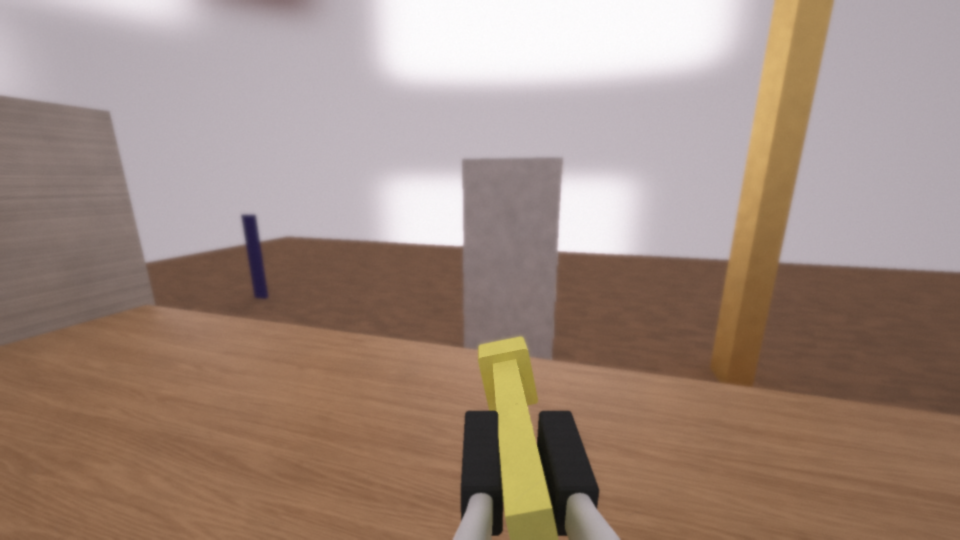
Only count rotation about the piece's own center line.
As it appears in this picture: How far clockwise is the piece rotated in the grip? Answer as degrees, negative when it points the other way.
-12

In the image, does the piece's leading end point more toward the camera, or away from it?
Away

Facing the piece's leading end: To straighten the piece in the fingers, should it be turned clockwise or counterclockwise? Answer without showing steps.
Counterclockwise

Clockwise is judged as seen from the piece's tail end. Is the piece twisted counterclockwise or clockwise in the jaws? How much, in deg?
12° counterclockwise
